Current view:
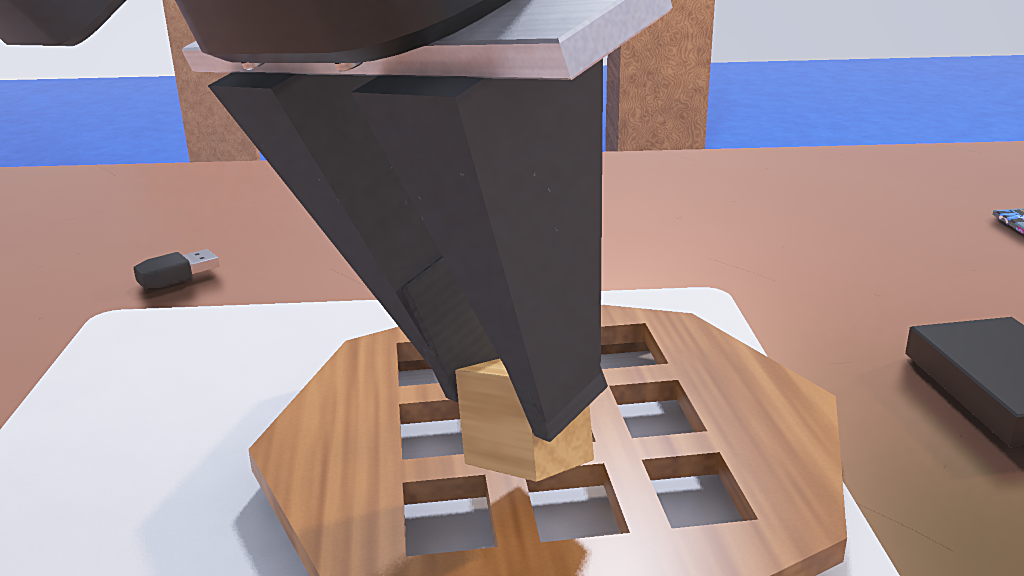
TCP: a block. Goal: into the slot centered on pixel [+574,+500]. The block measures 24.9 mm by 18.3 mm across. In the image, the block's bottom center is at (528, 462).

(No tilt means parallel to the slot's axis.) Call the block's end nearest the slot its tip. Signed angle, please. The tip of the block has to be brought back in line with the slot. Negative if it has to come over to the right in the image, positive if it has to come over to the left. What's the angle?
4.9°

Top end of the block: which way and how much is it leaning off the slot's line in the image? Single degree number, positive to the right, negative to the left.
-4.9°

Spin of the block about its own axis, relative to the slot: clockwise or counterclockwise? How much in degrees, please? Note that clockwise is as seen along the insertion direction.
Counterclockwise, 35.5°

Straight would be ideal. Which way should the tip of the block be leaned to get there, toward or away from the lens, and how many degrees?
Away from the lens, 18.6°

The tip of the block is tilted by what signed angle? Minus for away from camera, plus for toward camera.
+18.6°

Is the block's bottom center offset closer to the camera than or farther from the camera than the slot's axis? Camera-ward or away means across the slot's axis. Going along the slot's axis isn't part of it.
Closer

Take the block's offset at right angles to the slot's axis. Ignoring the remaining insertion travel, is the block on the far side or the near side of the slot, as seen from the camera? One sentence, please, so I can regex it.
It is on the near side.

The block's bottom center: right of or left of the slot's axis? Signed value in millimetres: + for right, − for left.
-10.8

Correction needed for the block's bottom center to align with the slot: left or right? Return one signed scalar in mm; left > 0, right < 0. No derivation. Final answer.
-10.8
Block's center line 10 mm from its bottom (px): (524, 420)
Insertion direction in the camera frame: [0.02, 0.91, 0.42]
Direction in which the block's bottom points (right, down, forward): [0.09, 0.99, 0.10]
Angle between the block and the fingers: 27.7°
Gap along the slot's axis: 12.0 mm
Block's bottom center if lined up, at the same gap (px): (574, 458)
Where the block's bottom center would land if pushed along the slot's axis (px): (529, 504)
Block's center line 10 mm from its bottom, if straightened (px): (528, 426)
